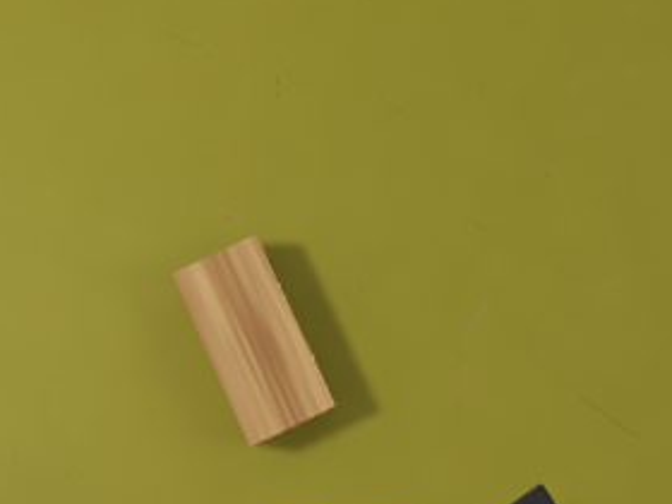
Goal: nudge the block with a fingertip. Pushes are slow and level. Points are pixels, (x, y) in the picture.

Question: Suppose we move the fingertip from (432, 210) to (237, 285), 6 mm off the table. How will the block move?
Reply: It slides, and turns counterclockwise by about 30° (seen from above).
